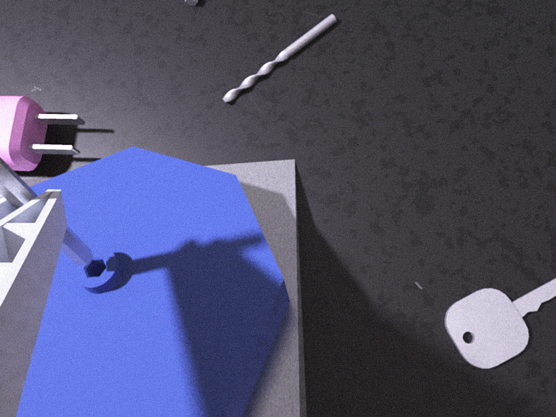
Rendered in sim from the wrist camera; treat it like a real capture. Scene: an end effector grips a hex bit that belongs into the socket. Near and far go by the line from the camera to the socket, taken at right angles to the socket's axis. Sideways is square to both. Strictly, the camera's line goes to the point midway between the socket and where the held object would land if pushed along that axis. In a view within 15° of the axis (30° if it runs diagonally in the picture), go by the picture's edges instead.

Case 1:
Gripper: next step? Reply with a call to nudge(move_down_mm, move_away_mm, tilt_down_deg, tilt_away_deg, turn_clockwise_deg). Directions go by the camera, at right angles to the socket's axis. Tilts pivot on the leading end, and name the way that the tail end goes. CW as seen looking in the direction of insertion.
nudge(-0.1, 0.1, 0, 0, 0)
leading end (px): (85, 257)
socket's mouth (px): (95, 267)
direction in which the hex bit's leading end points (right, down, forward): [0.12, 0.52, 0.84]
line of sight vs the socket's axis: 37 degrees
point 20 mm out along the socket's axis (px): (63, 236)
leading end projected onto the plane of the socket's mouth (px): (95, 267)
